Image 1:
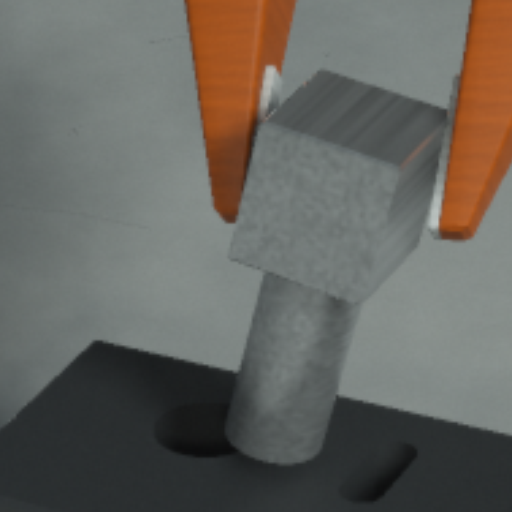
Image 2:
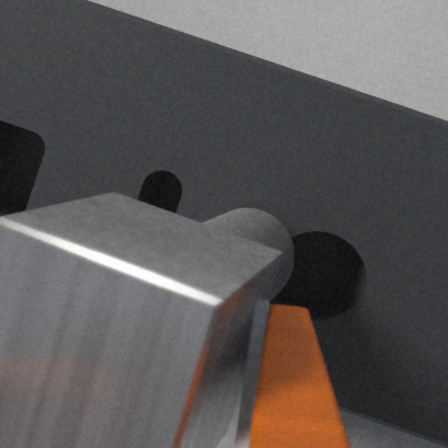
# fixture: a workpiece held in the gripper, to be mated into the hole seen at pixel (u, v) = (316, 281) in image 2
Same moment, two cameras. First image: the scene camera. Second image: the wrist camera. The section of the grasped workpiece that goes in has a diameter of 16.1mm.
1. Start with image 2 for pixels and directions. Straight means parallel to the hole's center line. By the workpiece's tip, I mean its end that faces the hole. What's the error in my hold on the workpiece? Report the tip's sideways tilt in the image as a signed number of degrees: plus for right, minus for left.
10.4°

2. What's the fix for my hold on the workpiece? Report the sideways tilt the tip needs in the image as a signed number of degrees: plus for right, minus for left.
-10.4°

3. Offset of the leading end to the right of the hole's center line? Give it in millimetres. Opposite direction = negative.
-12

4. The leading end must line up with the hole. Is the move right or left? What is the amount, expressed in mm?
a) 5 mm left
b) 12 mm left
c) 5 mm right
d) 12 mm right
d

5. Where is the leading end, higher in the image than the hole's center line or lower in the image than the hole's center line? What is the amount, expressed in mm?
higher, 5 mm

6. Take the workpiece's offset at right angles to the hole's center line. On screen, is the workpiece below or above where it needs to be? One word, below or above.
above

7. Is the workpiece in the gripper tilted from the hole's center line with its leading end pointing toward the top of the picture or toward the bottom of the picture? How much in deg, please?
down, 0.4°
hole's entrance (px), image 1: (206, 429)
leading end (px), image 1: (273, 435)
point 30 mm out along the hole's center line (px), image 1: (210, 271)
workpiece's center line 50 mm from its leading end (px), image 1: (345, 167)
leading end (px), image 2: (248, 255)
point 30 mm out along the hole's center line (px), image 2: (317, 335)
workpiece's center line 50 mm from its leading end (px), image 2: (115, 346)
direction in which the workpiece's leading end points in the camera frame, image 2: [0.20, 0.00, 0.98]
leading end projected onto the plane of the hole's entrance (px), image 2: (249, 251)
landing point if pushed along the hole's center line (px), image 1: (272, 450)

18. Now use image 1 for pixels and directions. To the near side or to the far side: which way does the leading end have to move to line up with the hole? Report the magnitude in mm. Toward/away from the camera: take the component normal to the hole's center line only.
far side, 6 mm

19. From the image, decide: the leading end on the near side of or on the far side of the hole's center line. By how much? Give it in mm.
near side, 6 mm
